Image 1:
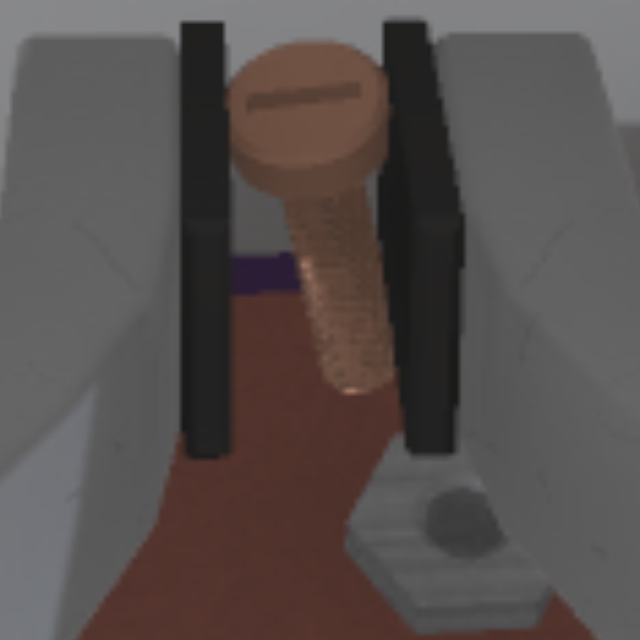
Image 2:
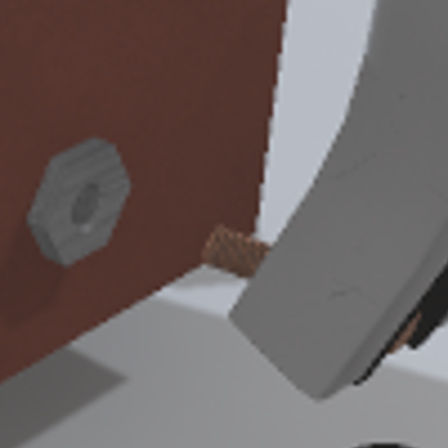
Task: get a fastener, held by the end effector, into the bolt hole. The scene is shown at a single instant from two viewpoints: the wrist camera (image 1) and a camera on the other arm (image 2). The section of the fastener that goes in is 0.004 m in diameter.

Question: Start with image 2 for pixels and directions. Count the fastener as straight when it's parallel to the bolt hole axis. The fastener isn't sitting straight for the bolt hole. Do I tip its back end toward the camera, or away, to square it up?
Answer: Toward
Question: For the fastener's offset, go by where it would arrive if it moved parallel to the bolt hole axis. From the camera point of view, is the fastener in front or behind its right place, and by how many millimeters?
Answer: Behind, 5.8 mm
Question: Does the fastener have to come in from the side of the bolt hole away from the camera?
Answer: Yes
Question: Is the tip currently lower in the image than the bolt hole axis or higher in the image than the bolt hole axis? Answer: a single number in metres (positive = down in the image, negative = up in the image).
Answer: -0.0015
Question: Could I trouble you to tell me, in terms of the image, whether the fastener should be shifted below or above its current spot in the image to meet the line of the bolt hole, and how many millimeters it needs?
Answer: Below, 1.5 mm
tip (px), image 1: [359, 363]
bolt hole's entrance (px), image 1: [465, 515]
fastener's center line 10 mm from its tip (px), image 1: [332, 231]
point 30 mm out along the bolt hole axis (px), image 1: [509, 115]
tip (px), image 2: [212, 245]
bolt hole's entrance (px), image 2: [89, 207]
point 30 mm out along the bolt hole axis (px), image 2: [362, 334]
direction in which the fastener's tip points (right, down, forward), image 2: [-0.82, -0.36, 0.45]
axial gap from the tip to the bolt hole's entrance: 0.0103 m
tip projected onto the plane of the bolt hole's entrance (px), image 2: [126, 206]
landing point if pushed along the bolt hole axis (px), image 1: [351, 487]
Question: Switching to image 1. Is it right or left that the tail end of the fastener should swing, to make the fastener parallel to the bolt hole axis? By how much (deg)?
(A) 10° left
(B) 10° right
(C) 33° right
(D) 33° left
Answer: B
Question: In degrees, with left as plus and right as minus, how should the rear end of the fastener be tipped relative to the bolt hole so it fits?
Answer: -10°
